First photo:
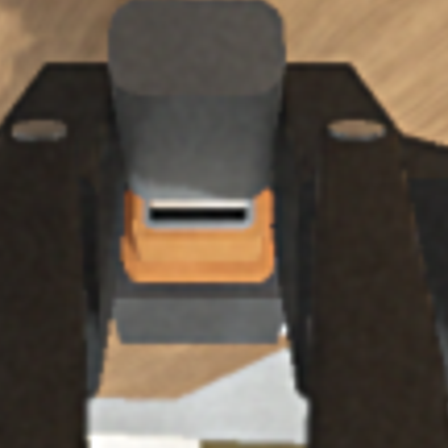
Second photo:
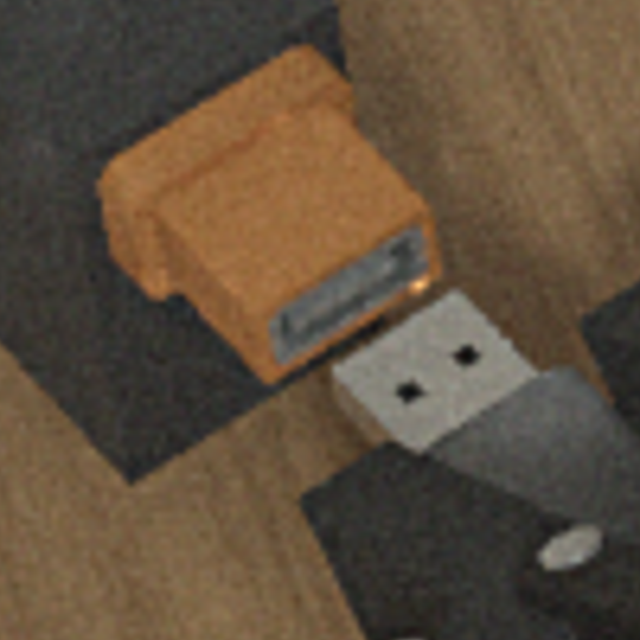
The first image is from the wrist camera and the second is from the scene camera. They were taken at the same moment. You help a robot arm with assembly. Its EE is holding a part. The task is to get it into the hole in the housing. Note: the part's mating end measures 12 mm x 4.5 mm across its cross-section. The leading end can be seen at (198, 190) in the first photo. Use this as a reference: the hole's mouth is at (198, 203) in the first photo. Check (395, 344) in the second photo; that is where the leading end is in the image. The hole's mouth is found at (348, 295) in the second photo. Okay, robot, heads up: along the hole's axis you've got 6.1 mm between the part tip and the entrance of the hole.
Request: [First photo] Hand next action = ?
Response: It's lined up and straight, so slide it straight in.

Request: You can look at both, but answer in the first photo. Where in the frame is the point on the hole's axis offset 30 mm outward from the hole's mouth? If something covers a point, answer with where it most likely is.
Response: (198, 128)

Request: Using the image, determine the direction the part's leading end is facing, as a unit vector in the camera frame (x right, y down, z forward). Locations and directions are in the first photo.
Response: [0.00, 0.32, 0.95]

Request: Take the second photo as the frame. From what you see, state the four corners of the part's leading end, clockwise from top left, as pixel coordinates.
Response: (328, 367), (457, 286), (462, 321), (334, 402)

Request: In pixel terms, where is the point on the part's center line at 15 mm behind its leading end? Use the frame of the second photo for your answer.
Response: (514, 469)

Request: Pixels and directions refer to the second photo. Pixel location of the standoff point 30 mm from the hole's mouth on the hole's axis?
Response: (585, 546)

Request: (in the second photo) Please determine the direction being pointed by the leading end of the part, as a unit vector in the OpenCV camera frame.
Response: [-0.64, -0.65, 0.40]

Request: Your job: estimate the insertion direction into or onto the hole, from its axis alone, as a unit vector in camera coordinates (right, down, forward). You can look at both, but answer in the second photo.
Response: [-0.64, -0.66, 0.40]

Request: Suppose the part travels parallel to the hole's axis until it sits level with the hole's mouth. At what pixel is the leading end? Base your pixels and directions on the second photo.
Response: (348, 294)

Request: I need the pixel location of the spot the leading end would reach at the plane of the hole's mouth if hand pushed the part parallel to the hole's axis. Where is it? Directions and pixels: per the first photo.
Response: (198, 203)
